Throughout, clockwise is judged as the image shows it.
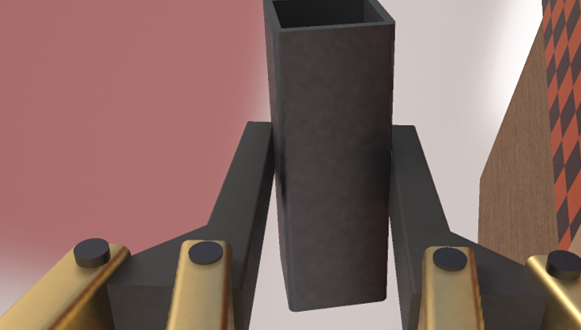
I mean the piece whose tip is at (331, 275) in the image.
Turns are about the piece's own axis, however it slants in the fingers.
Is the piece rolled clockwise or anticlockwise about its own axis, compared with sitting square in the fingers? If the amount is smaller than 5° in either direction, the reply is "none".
anticlockwise
